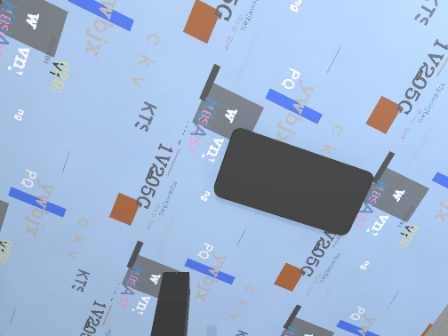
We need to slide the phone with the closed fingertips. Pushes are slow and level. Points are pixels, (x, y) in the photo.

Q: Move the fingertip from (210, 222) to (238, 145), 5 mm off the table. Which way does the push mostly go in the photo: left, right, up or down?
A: up

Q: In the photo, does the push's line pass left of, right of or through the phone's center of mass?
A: Left of it

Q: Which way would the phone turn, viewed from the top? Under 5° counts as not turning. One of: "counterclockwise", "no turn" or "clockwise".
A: clockwise
